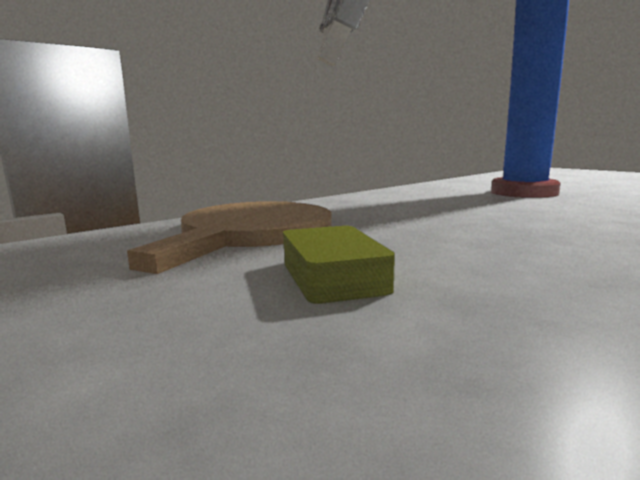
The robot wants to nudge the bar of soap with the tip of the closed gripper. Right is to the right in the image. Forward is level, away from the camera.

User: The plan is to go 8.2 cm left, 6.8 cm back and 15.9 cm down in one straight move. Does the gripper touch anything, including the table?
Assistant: Yes
